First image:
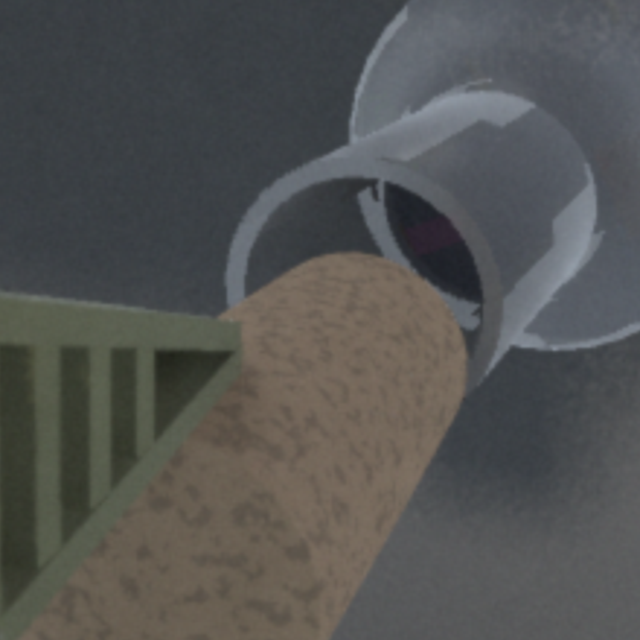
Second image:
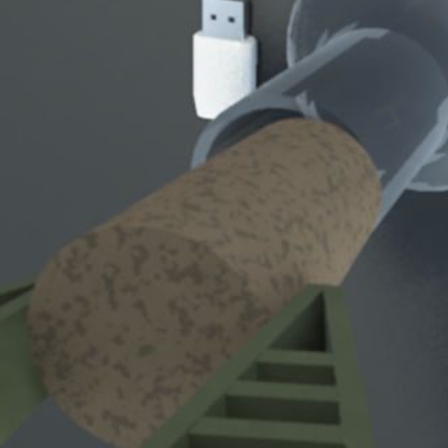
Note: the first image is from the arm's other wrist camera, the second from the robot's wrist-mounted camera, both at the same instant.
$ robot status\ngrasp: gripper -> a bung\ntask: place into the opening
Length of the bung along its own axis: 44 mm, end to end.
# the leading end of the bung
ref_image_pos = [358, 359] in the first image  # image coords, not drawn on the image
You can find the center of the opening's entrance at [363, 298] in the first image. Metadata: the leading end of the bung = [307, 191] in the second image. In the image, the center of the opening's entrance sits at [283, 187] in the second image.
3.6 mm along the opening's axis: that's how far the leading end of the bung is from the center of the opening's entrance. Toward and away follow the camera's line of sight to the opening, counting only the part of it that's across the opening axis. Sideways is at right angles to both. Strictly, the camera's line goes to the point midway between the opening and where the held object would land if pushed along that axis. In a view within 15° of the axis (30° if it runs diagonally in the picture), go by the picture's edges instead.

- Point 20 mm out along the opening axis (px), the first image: [277, 365]
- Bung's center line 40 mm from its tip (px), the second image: [169, 325]
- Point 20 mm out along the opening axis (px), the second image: [220, 246]
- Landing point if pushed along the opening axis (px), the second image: [316, 182]
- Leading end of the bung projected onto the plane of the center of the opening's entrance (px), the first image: [371, 347]

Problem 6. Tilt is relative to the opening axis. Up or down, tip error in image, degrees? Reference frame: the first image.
Up 1.8°

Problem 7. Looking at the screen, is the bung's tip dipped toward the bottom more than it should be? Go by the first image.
No

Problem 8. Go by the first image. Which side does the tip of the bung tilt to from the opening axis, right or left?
Left

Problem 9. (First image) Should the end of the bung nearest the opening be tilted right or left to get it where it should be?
right

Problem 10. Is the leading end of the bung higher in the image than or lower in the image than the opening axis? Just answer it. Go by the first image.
Lower

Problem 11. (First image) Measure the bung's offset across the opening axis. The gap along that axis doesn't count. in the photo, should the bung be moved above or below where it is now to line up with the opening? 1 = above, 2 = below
1

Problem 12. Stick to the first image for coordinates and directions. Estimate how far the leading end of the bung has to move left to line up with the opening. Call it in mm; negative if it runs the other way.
1
